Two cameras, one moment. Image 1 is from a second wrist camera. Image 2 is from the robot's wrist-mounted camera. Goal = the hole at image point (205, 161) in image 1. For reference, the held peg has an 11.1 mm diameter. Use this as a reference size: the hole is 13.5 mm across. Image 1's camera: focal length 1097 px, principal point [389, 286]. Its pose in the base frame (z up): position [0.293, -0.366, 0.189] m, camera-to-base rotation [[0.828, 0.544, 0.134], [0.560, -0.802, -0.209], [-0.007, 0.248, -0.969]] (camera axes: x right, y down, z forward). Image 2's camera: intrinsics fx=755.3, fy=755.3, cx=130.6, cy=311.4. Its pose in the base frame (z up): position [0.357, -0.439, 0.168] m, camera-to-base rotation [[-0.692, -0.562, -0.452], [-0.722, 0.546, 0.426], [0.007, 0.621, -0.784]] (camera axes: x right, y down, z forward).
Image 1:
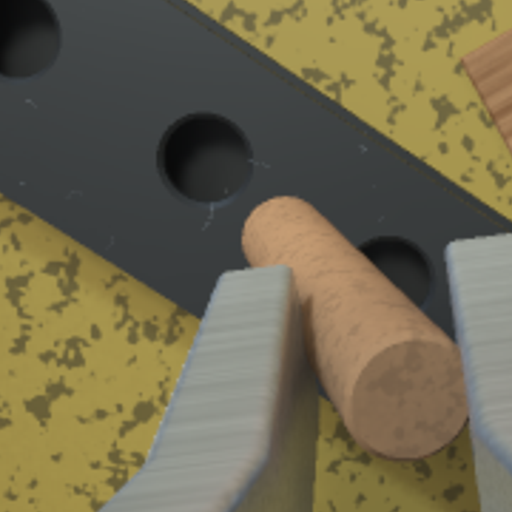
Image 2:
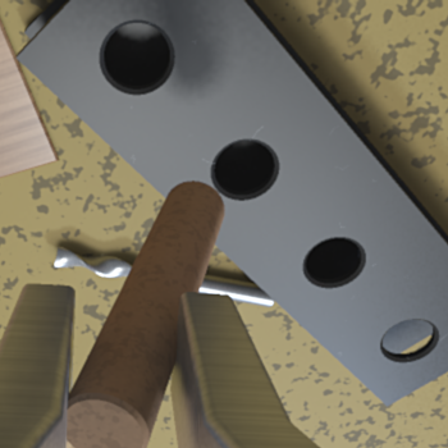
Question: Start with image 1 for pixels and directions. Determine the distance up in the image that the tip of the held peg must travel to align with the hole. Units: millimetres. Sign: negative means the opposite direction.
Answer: +6
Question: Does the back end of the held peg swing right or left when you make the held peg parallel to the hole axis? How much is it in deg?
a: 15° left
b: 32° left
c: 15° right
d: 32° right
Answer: a
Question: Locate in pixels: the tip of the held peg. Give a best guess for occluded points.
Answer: [284, 237]
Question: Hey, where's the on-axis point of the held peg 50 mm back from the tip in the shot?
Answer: [379, 358]
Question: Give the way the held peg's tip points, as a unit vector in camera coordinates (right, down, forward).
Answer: [-0.26, -0.25, 0.93]
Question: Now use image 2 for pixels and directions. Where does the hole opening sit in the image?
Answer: [244, 170]
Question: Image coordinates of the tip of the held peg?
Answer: [195, 207]
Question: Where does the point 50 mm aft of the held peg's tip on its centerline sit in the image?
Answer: [125, 377]
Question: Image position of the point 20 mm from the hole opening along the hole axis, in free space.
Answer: [257, 217]
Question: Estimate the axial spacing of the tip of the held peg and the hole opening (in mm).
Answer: 31 mm
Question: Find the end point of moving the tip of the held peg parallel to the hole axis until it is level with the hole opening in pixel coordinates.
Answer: [184, 133]
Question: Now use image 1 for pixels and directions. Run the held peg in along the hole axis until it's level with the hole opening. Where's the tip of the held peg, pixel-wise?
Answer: [303, 197]
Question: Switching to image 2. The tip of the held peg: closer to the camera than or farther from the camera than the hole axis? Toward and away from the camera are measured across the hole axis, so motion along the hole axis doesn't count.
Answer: closer
